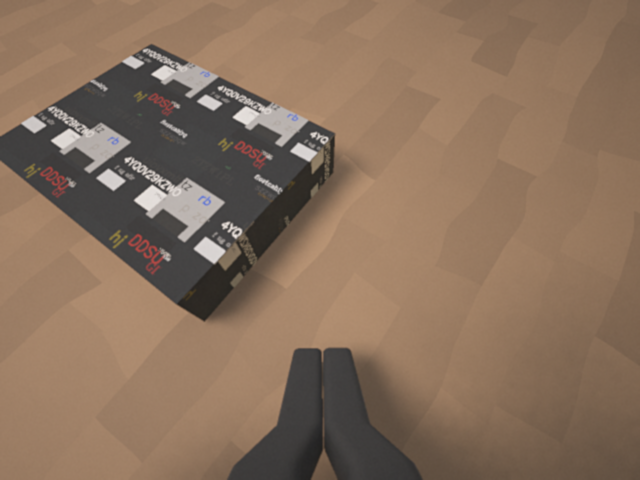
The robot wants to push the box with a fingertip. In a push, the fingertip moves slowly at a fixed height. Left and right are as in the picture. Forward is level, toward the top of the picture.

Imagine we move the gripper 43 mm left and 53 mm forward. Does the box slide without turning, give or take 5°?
Yes
